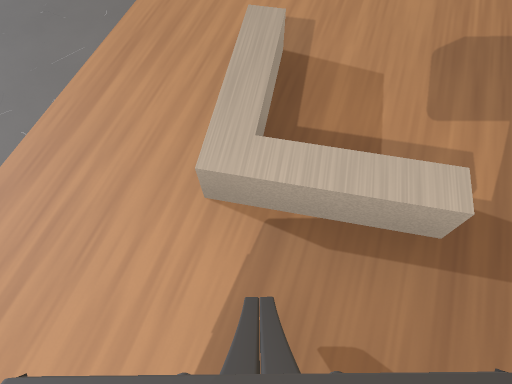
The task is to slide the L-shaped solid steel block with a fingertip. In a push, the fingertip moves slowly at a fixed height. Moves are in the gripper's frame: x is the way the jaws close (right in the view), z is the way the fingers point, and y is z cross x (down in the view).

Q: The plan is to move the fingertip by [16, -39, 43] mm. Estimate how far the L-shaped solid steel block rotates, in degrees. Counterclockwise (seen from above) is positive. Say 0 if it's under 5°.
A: 0

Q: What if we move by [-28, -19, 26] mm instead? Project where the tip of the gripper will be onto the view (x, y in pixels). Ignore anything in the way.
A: [194, 226]

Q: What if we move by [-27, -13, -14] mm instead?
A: [177, 296]

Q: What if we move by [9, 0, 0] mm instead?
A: [282, 301]

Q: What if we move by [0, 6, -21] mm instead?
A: [259, 356]
